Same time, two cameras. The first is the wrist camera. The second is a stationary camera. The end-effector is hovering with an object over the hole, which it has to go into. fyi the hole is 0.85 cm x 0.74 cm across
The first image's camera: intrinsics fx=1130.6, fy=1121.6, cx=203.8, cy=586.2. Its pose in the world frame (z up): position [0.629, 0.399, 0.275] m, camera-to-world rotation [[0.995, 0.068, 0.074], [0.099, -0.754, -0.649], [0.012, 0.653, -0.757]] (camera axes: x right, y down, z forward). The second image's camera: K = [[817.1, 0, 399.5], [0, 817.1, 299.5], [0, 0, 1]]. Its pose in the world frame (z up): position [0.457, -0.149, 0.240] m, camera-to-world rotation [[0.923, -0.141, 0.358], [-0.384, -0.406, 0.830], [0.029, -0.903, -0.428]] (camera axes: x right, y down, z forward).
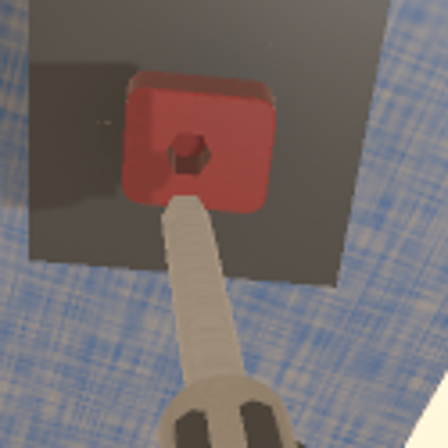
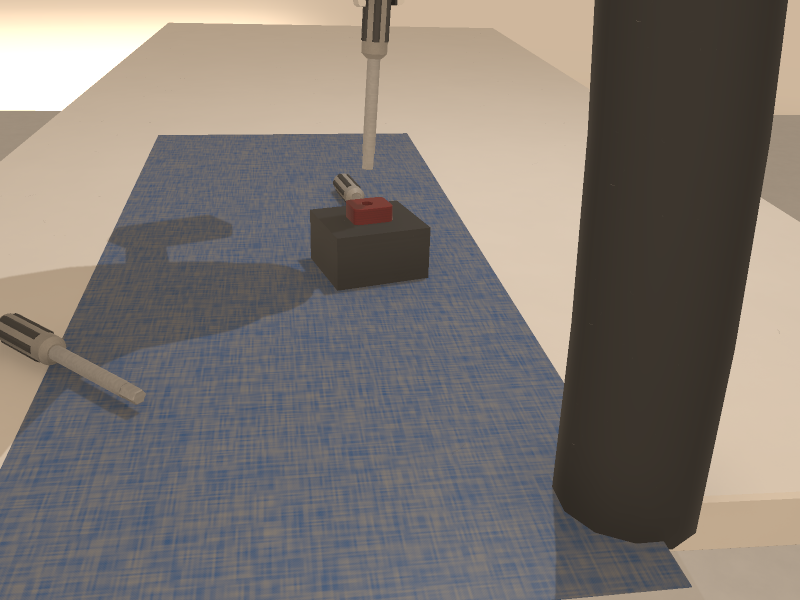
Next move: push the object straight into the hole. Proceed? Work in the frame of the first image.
Not yet. Swing the object's rear end 4 degrees to the left and 2 degrees away from the viewer, pivoting on its leading end. Turn it 6 degrees clockwise, as seen from its rear end. Move the object 0.6 mm to the right and 1.6 mm toward the viewer. Then push it straight in.
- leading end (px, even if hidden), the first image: [185, 215]
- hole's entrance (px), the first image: [188, 154]
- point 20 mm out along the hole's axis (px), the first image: [188, 197]
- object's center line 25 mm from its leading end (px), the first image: [196, 276]
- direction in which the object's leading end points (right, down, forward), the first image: [-0.08, -0.62, 0.78]
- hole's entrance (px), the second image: [366, 203]
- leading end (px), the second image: [367, 168]
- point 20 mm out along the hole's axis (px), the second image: [367, 173]
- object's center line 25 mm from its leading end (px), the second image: [369, 129]
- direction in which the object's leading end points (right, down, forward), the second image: [-0.07, 0.93, 0.37]
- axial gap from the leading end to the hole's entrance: 23.6 mm
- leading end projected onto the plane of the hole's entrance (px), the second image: [367, 204]
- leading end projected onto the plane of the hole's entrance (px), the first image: [185, 163]
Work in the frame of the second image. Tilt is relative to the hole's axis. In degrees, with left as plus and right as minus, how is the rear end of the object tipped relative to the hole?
-3°
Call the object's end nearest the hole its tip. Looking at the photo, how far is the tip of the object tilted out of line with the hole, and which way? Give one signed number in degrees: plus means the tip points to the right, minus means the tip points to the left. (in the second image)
-3°
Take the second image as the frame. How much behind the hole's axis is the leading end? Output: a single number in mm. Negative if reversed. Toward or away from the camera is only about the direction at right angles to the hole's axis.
-1.7
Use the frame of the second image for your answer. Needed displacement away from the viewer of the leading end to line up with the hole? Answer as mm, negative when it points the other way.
1.7
